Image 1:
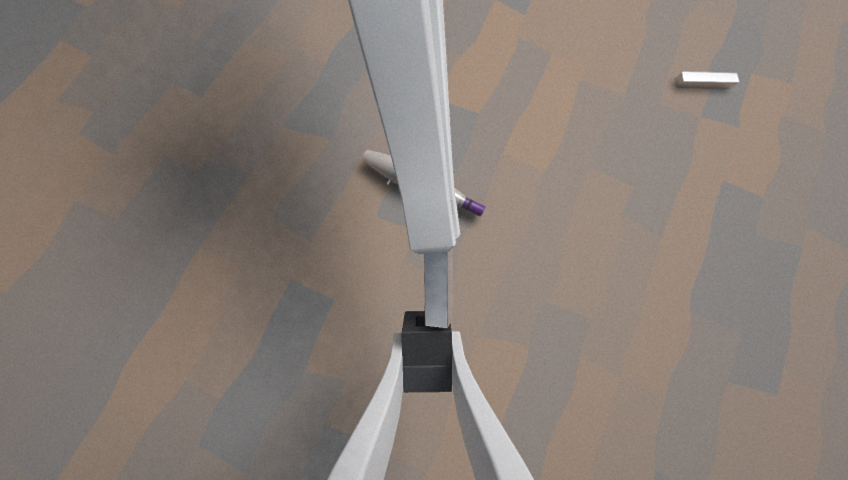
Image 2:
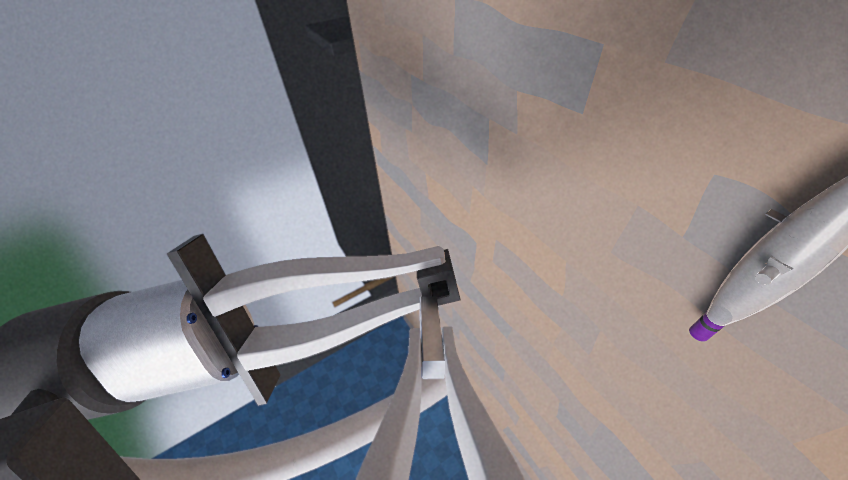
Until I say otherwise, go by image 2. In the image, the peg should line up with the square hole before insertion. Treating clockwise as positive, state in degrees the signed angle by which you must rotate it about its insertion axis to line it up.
-15°

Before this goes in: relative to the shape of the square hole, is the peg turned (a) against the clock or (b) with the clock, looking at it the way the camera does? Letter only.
b

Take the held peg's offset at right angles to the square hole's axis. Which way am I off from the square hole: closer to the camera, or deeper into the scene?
Deeper into the scene.

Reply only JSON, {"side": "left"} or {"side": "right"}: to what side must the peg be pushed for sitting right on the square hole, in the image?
{"side": "right"}

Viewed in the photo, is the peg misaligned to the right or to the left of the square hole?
Left

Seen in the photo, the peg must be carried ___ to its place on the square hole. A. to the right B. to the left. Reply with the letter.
A
